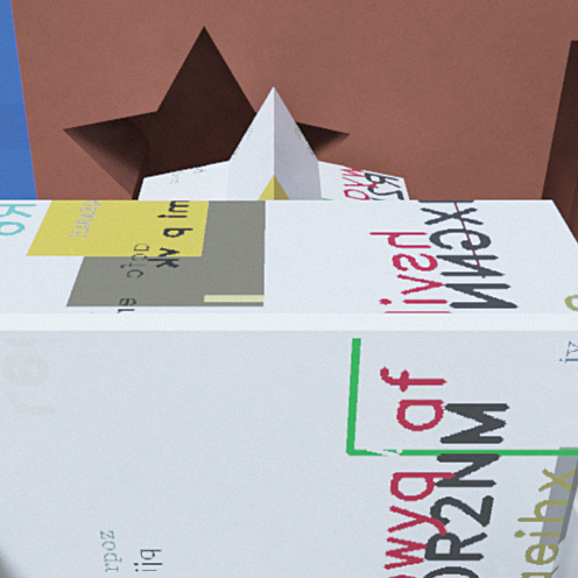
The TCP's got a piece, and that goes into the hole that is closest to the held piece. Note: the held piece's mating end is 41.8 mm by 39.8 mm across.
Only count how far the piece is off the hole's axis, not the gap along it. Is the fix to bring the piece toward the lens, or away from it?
Toward the lens, 5 mm.
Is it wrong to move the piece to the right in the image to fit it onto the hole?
Yes
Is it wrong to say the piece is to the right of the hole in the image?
No
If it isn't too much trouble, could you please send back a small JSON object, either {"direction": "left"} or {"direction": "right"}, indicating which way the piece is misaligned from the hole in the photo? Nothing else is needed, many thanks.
{"direction": "right"}
